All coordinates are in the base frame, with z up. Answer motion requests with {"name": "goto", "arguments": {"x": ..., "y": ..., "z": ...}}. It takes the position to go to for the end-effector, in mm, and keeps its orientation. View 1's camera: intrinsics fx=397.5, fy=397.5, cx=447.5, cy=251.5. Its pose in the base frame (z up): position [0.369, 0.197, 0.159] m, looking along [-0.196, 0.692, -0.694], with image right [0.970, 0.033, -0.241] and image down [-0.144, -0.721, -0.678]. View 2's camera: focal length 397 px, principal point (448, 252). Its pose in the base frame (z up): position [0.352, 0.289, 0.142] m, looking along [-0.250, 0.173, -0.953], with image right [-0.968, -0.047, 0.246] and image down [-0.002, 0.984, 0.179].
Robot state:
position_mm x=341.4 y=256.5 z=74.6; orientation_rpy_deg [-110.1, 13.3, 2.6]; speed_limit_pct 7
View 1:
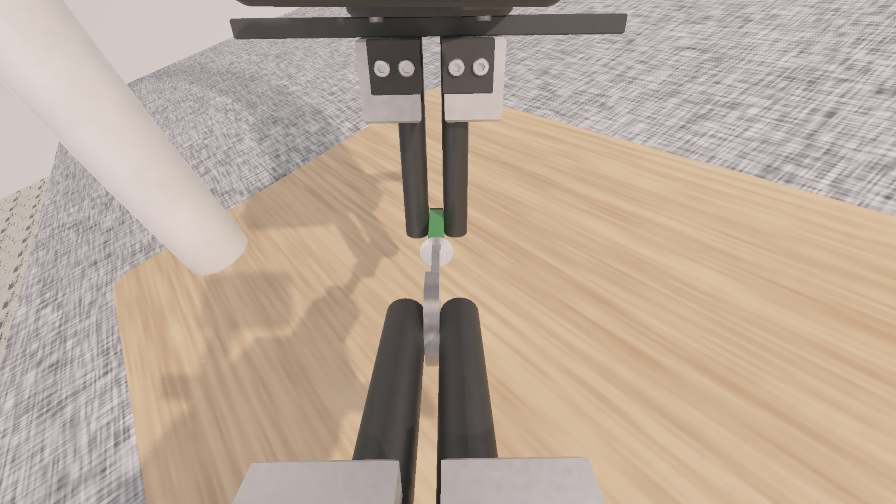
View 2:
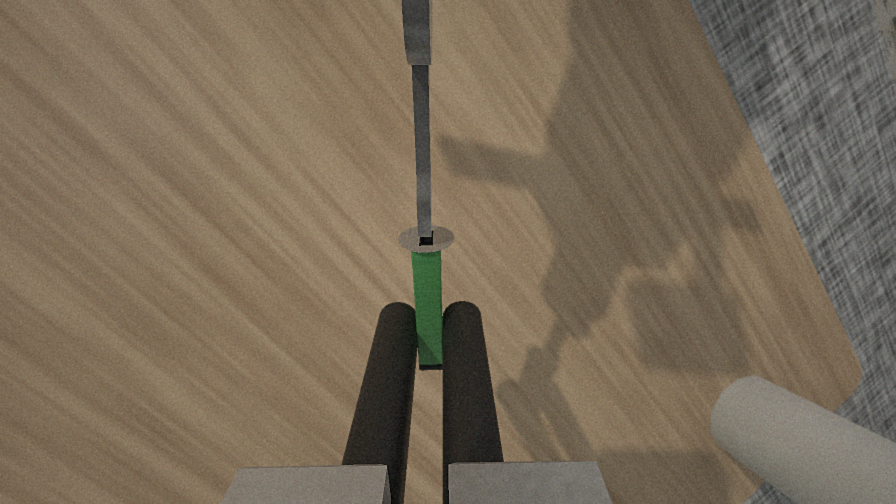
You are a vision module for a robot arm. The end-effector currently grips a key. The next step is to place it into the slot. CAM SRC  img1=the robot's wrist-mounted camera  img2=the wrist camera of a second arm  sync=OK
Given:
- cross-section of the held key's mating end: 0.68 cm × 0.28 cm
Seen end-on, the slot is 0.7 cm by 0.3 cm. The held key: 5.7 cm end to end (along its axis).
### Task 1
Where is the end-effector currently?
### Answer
x=341.4 y=256.5 z=74.6
